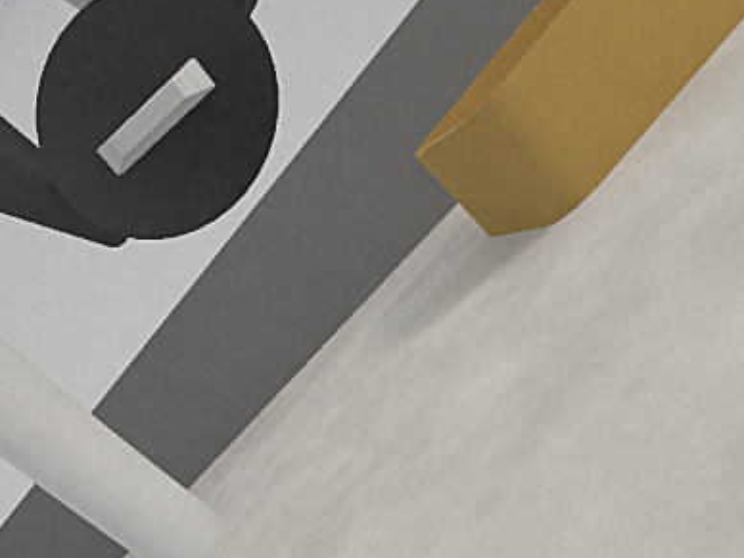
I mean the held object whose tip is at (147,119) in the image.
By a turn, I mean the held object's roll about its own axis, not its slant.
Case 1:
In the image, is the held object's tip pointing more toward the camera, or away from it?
toward
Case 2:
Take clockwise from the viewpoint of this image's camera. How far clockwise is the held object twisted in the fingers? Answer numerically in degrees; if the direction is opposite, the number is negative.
16
